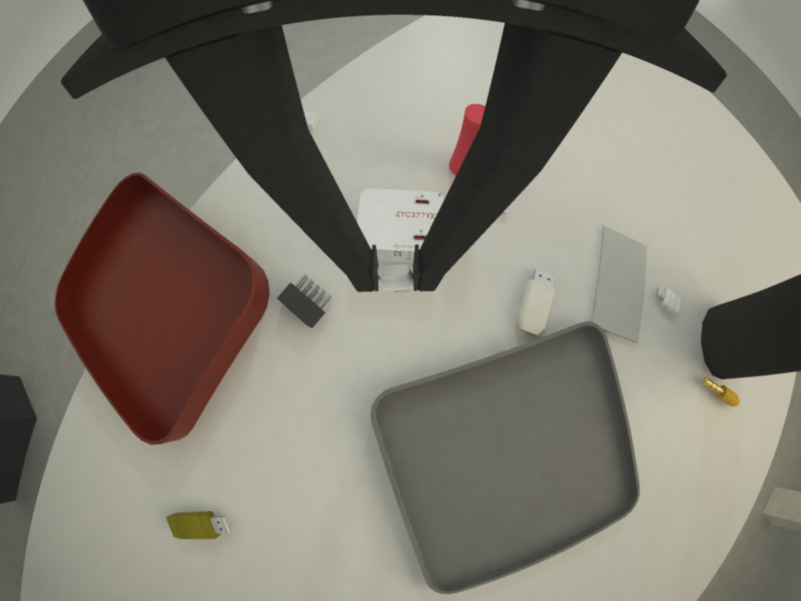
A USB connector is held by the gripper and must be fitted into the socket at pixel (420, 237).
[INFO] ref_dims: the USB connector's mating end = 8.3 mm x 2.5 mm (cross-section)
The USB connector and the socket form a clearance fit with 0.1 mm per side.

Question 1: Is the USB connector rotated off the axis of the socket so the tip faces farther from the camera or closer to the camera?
Closer
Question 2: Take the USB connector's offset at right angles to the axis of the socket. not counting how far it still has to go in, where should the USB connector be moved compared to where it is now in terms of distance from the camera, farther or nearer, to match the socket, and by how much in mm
farther, 37.6 mm
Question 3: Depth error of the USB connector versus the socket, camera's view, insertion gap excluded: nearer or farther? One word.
nearer
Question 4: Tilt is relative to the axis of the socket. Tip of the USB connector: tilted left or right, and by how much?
Right by 10°
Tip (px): (402, 289)
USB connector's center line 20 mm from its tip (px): (395, 274)
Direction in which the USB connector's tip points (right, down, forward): [0.16, 0.29, 0.94]
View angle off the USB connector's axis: 21 degrees
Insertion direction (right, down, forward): [0.01, 0.21, 0.98]
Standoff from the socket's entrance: 20.9 mm
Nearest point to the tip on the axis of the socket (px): (423, 222)
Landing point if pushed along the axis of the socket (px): (401, 299)
